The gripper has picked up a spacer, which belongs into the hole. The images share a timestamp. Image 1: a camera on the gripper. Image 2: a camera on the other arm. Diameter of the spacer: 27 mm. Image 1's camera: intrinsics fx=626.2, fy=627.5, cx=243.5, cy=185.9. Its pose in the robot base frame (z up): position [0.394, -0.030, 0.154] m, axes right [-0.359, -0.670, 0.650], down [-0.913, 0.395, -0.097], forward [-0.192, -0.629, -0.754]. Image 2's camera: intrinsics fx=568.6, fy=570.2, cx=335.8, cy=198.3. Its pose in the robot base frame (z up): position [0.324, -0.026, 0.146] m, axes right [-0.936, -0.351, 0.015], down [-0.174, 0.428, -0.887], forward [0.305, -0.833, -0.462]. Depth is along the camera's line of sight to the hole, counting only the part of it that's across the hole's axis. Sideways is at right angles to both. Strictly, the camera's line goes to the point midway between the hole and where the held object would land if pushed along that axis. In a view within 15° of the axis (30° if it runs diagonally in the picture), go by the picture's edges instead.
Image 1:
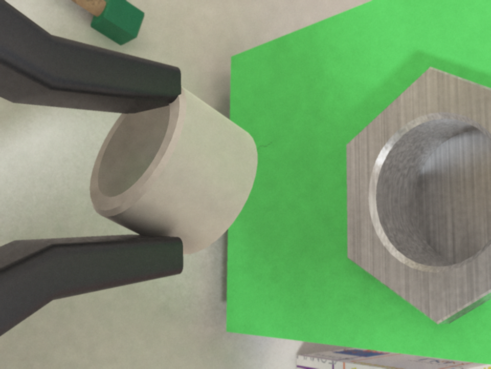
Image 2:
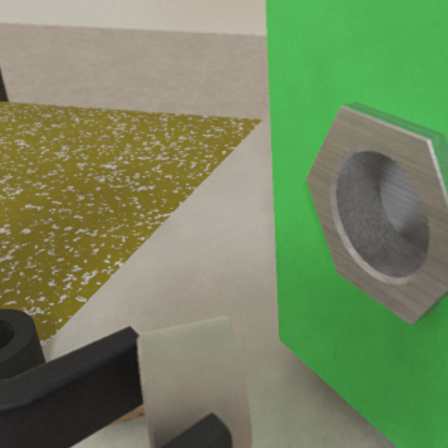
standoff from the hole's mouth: 39.0 mm
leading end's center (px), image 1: [206, 189]
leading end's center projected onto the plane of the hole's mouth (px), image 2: [373, 306]
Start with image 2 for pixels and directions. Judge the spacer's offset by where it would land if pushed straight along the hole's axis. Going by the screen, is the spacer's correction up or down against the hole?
The correction is up on the screen.
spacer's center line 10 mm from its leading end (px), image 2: [188, 392]
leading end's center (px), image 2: [237, 381]
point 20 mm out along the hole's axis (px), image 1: [370, 181]
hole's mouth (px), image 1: [432, 191]
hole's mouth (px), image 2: [375, 217]
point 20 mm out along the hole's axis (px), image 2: [306, 246]
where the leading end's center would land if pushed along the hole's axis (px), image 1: [340, 205]
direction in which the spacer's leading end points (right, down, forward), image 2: [0.94, -0.14, 0.32]
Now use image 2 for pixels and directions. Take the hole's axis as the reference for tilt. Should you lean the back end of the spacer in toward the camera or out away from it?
toward
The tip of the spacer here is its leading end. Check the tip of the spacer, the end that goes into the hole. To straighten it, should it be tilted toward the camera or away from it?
Away from it
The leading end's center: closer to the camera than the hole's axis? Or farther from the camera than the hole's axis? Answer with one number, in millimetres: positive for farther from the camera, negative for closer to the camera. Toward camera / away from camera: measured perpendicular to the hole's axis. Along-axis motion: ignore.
+16.3
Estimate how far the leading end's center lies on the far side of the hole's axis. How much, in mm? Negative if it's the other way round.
+16.3
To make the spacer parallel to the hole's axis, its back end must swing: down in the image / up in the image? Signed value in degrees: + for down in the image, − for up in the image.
+14
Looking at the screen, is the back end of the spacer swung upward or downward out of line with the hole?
upward
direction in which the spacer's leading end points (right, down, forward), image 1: [0.70, 0.44, 0.56]
